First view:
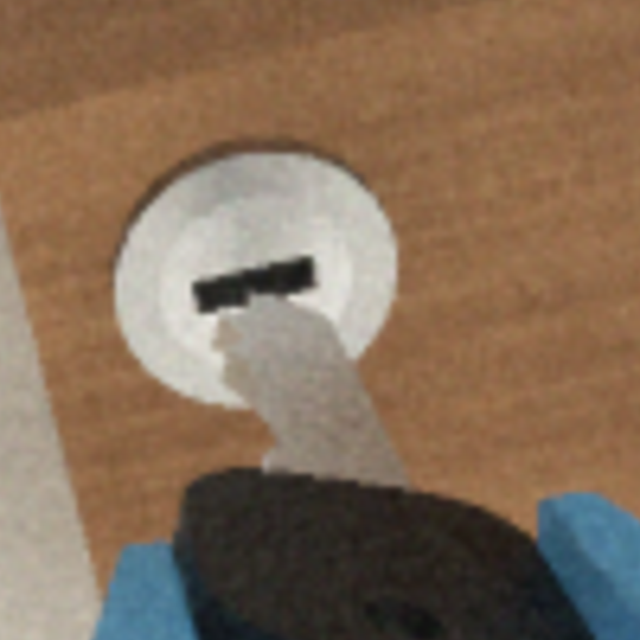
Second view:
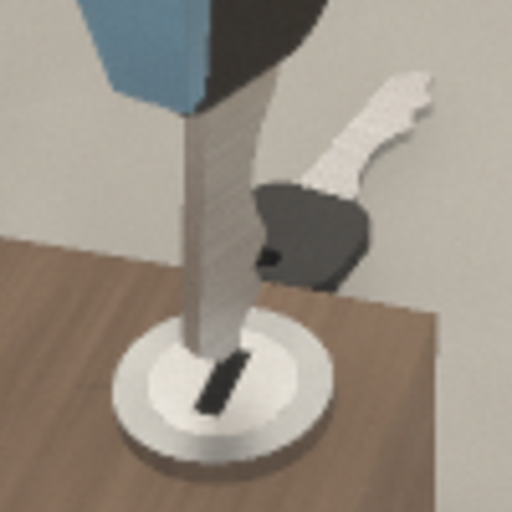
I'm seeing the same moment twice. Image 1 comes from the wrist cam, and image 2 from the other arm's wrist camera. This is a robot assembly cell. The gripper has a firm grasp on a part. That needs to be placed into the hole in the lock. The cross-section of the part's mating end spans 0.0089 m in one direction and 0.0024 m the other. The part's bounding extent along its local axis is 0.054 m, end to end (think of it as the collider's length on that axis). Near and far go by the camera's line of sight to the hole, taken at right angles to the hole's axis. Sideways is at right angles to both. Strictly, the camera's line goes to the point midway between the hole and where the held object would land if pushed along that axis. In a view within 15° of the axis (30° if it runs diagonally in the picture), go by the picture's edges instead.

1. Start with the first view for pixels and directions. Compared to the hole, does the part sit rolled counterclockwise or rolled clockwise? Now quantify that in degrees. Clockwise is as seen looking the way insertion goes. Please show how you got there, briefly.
Across its leading end, its midline runs from (244, 307) to (278, 312)
Matched to the hole, that would run from (244, 313) to (279, 305)
So it's rolled about 23° clockwise
=> clockwise, 23°
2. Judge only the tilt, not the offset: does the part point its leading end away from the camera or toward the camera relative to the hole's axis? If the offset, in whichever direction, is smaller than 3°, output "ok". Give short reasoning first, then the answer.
If it were straight, the part would be seen about 29° from end-on
It's seen about 21° from end-on
Its rear end leans 29 - 21 = 8° toward the camera, so its leading end points away from the camera
=> away
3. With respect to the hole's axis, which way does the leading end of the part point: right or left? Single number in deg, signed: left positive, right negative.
2
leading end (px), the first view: (261, 309)
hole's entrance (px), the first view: (254, 285)
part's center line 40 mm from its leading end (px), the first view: (356, 553)
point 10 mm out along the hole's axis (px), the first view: (271, 346)
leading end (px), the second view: (220, 348)
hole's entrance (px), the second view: (222, 381)
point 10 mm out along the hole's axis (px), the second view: (213, 306)
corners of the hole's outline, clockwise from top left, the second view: (224, 346), (253, 351), (220, 418), (190, 412)
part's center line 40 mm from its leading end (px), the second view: (236, 17)
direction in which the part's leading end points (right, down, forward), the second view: [-0.08, 0.56, 0.82]
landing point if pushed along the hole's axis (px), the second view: (224, 381)
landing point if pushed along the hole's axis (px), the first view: (254, 282)
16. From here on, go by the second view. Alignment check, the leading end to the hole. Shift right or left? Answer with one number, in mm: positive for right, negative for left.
-0.2
